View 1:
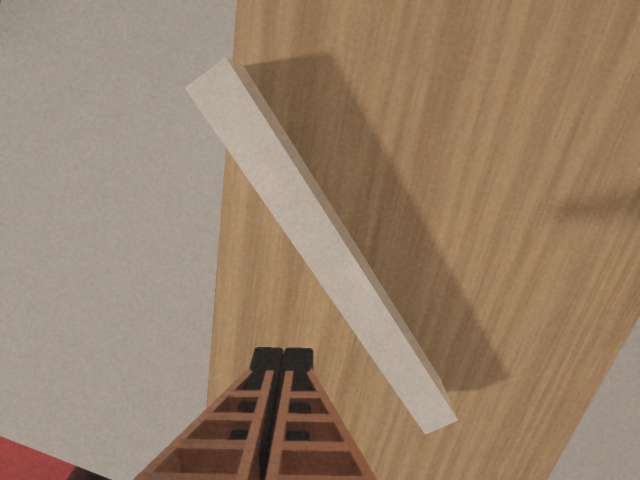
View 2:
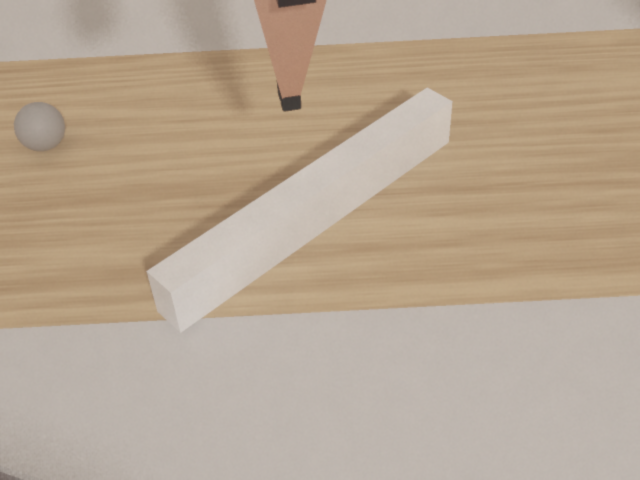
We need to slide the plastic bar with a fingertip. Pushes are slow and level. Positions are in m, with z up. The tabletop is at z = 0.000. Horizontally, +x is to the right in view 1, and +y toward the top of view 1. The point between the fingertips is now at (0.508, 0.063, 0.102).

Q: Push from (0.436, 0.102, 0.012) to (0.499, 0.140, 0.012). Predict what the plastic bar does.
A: It slides, and turns clockwise by about 20° (seen from above).
